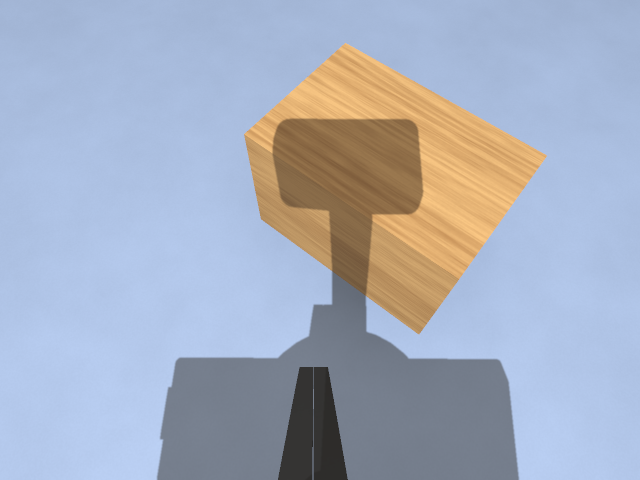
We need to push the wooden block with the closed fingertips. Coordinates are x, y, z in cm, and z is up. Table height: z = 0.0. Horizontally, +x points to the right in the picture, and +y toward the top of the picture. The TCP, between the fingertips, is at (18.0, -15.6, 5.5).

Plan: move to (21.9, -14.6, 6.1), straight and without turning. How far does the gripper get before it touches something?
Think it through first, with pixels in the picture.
Path of the gripper's tip: (313, 380) to (443, 342)
Height above the table: 5.5 cm to 6.1 cm
Nothing is in the way.
Answer: All the way

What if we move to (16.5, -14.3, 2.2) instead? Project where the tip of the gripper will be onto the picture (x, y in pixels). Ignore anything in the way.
(274, 360)
